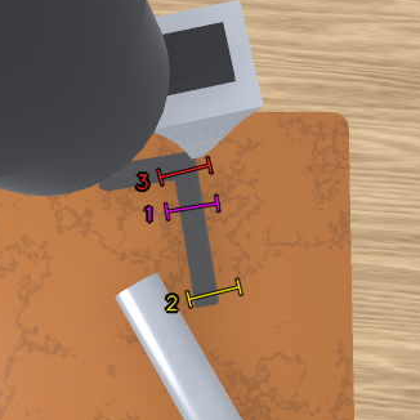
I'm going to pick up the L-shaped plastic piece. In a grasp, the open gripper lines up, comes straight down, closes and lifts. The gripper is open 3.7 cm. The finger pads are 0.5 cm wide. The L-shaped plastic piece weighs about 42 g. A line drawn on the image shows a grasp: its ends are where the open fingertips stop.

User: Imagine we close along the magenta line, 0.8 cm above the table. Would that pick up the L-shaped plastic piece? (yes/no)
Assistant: yes
